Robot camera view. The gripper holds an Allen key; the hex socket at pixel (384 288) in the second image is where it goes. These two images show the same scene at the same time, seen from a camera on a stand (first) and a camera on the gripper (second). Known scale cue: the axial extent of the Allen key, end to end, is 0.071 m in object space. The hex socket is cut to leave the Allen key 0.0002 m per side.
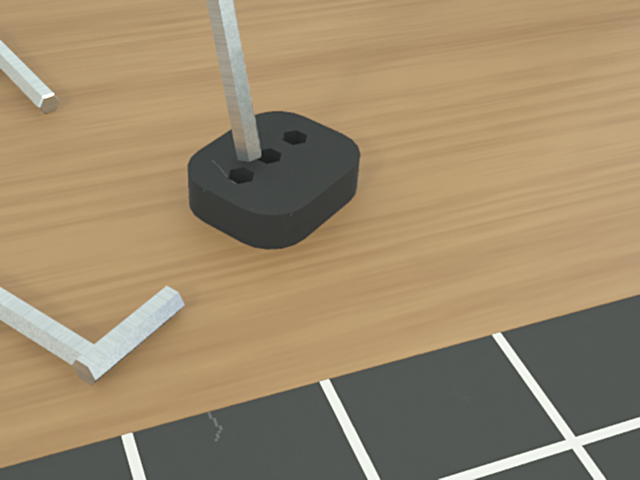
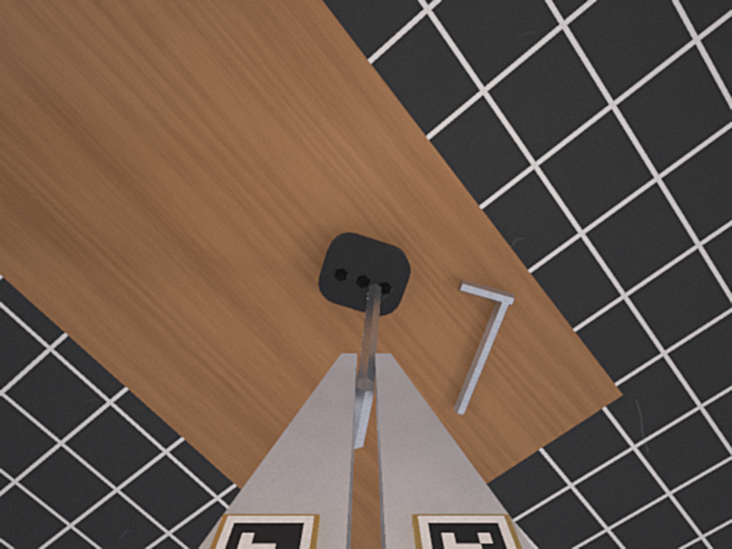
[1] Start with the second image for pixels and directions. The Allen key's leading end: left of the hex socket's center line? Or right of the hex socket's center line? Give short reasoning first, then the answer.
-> Leading end at (374, 289), hex socket at (384, 288)
Gap along the axis ≈ 2.6 mm
Pushed straight in, it lands at (374, 287)
Its miss has a component of 9.7 px left
Scale that way ≈ 2.11 px/mm
Offset = 9.7 / 2.11 = 4.6 mm
=> left

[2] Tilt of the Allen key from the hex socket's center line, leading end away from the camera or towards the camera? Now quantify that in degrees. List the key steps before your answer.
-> If it were straight, the Allen key would be seen about 18° from end-on
It's seen about 30° from end-on
Its back end leans 30 - 18 = 12° away from the camera, so its leading end points towards the camera
=> 12 degrees towards

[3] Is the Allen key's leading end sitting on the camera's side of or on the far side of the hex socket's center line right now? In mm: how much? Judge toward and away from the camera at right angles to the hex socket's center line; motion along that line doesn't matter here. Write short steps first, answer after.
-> The second image: leading end at (374, 289), hex socket at (384, 288)
The first image: leading end at (249, 156), hex socket at (240, 175)
Let g be the gap along the axis, d the offset away from the second image's camera, and s the offset to the right in the second image
s ≈ -4.6 mm
In the second image it looks -0.2 mm out along the axis: 0.31 g + 0.95 d + 0.04 s = -0.2
In the first image it looks 4.6 mm out along the axis: 0.8 g + 0.16 d - 0.58 s = 4.6
Solving: g = 2.6 mm, d = -0.9 mm
=> 0.9 mm to the camera's side

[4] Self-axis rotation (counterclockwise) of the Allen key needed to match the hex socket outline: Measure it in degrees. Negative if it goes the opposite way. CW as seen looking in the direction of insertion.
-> -10
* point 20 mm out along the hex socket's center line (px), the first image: (241, 105)
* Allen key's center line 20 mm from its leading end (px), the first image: (235, 80)
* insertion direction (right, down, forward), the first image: [-0.06, 0.75, 0.65]
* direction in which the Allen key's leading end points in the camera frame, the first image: [0.12, 0.83, 0.55]
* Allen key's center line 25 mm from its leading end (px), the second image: (371, 319)
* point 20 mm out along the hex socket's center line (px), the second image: (386, 302)
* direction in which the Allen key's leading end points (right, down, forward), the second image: [0.07, -0.47, 0.88]
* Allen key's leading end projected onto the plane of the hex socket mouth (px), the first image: (249, 165)

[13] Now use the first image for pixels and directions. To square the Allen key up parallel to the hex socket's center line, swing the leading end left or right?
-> left

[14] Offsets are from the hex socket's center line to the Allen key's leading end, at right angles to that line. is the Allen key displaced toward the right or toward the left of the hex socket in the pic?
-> toward the right

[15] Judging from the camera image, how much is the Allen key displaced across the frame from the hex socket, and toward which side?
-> 2.1 mm toward the right

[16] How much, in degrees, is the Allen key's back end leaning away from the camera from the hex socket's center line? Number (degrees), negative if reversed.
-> 8
